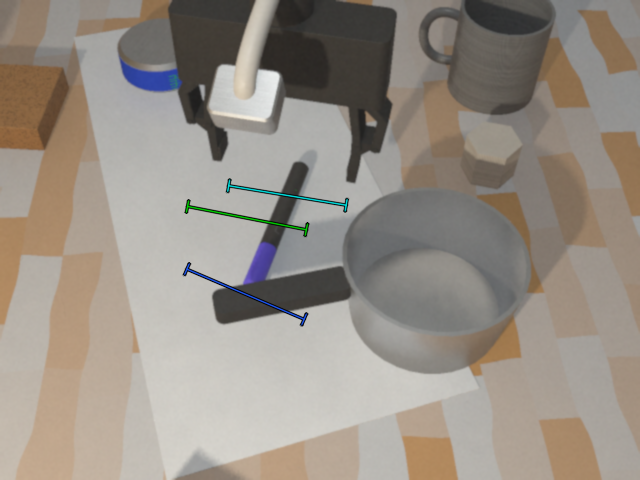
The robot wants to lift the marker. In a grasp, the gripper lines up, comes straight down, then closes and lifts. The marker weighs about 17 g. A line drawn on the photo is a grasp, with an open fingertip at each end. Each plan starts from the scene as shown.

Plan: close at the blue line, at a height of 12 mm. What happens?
A finger hits the pan on the way in.

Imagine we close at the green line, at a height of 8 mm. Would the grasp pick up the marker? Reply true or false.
true

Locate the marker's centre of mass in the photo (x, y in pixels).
(277, 223)
